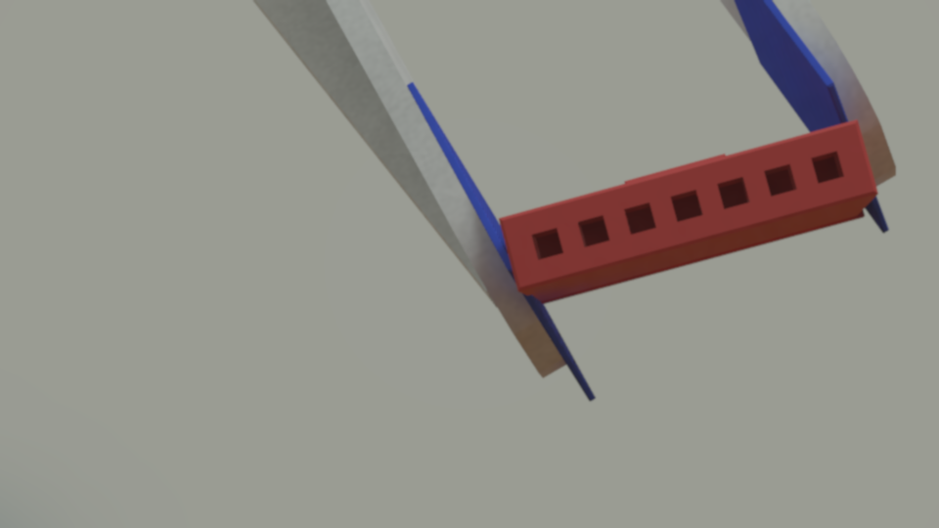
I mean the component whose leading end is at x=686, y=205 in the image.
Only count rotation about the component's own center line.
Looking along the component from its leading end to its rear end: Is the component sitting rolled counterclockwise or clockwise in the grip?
clockwise
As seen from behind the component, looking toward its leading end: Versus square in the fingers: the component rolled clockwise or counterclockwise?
counterclockwise
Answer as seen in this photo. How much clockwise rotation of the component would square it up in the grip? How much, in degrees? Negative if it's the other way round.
-14.9
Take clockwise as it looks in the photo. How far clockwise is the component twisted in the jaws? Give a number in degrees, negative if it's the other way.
+14.9
